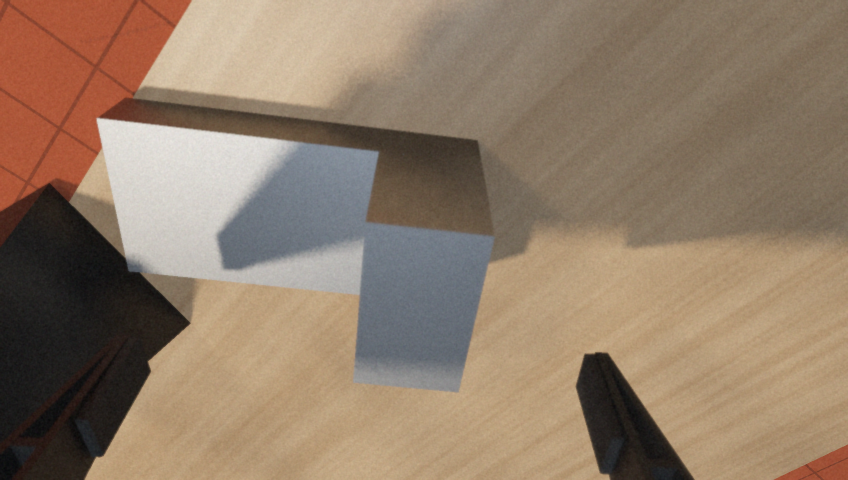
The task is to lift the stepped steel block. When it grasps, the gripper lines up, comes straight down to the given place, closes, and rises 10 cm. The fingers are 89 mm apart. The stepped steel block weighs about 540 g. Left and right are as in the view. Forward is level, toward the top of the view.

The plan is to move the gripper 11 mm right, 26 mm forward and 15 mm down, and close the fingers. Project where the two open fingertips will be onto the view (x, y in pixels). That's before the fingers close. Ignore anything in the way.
(197, 206) and (636, 223)

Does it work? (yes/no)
yes

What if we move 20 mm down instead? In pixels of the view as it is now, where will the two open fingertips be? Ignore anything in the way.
(182, 293) and (560, 307)

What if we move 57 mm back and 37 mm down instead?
(246, 398) and (525, 408)

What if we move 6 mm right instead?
(175, 353) and (607, 369)
